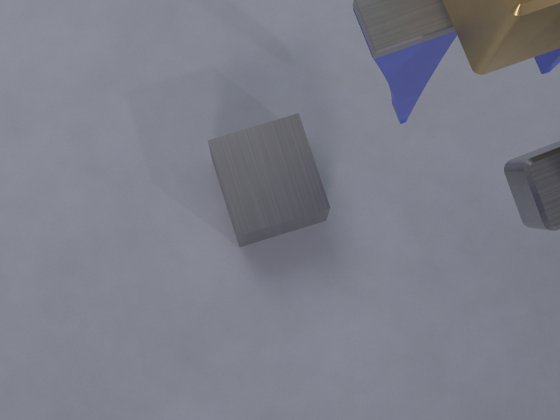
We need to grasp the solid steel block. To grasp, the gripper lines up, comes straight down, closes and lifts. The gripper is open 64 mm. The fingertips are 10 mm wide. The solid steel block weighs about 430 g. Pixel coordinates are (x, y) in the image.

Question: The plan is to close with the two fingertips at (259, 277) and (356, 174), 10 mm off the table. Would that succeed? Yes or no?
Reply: No
